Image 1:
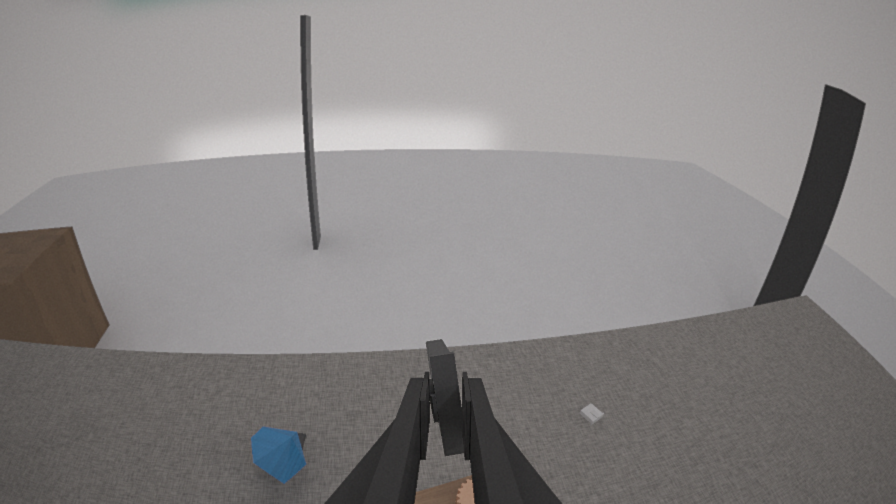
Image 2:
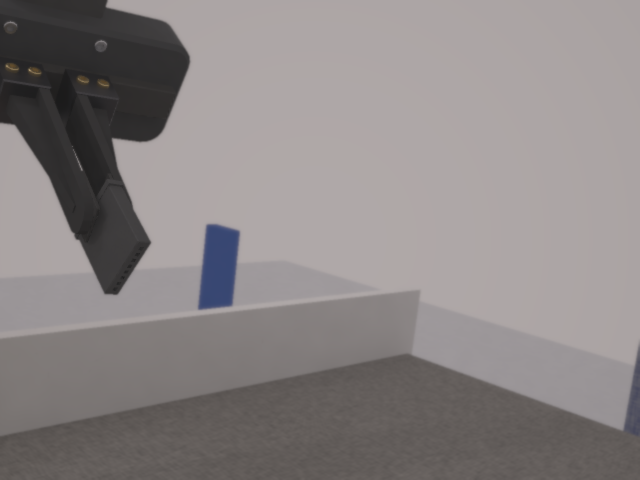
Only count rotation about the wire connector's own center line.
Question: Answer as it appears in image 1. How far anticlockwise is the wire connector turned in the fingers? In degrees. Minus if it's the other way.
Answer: 8

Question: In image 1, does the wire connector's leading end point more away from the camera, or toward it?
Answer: away
